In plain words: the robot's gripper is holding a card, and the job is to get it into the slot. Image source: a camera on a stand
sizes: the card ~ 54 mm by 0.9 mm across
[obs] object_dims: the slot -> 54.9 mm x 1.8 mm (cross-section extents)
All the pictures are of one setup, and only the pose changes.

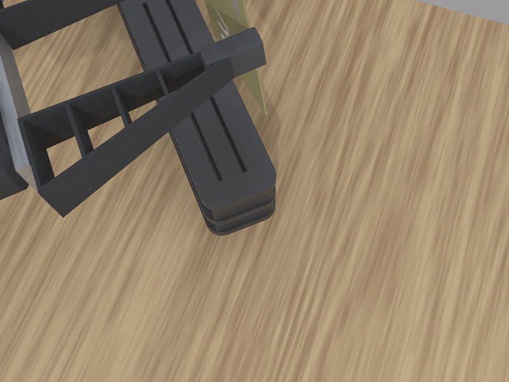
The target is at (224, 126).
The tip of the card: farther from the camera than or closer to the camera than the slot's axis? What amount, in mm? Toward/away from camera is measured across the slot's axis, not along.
11.1 mm farther

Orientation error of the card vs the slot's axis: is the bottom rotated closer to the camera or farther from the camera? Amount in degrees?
1 degree closer

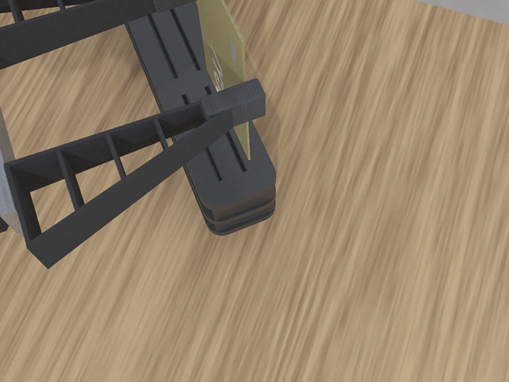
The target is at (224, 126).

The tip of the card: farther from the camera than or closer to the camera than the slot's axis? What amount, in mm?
9.4 mm closer

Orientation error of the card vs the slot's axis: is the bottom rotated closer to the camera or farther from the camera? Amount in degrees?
0 degrees

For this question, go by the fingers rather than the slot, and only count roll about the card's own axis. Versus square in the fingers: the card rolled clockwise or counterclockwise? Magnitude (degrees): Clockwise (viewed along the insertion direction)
0 degrees

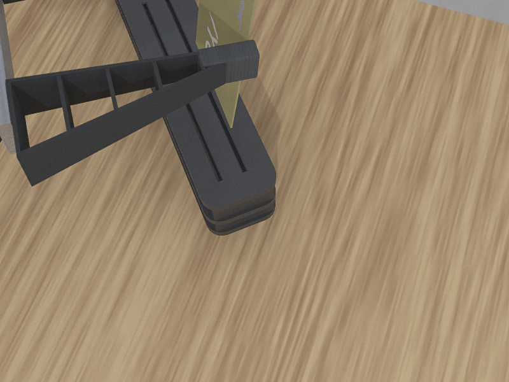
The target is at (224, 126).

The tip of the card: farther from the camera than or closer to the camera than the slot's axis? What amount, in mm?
11.8 mm farther

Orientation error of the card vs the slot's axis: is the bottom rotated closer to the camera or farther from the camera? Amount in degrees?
3 degrees closer

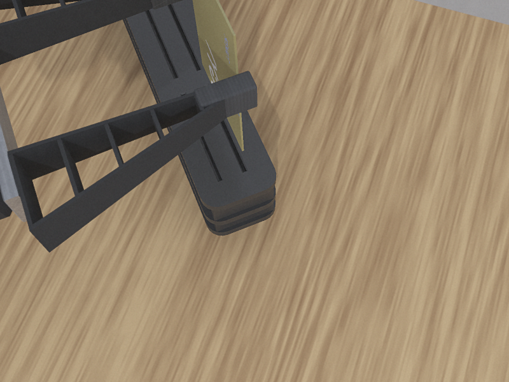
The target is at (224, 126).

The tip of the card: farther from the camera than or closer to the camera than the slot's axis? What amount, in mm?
0.0 mm

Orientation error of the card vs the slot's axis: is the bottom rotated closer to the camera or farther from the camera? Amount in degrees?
0 degrees

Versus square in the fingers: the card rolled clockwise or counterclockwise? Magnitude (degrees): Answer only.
0 degrees

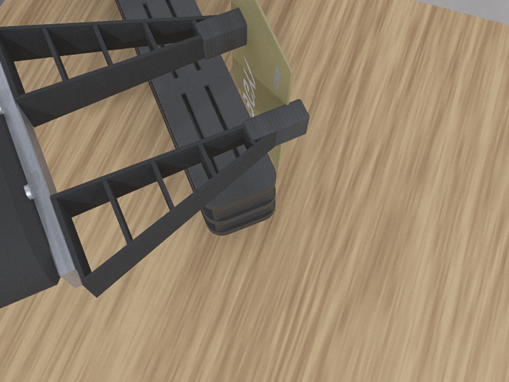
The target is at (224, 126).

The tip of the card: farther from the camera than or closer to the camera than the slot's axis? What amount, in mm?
15.2 mm closer

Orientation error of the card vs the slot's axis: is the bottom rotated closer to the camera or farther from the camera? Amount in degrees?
5 degrees farther

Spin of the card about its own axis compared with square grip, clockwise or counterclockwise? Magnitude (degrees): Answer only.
1 degree clockwise

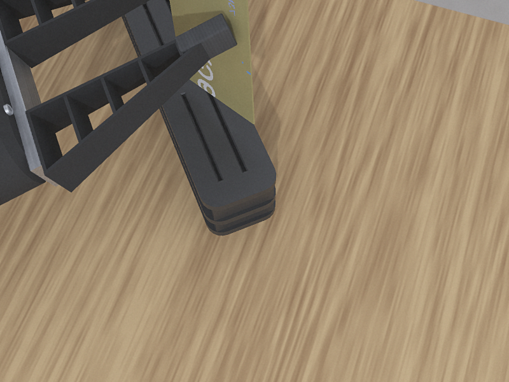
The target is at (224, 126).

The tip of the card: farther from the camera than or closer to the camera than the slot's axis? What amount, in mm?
10.0 mm farther

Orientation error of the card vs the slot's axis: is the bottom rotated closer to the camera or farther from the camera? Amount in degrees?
14 degrees closer

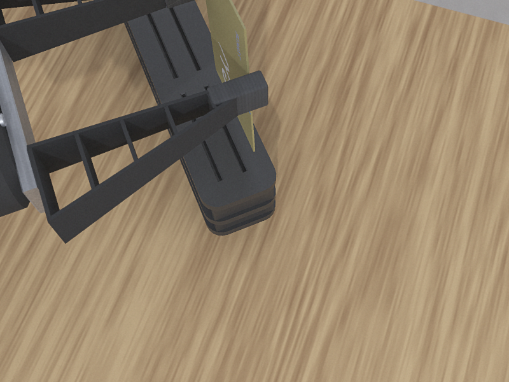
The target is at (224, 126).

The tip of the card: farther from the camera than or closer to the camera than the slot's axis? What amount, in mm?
1.7 mm farther

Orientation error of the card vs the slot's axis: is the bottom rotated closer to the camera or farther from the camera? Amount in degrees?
3 degrees closer

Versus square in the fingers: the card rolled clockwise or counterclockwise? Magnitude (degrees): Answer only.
0 degrees
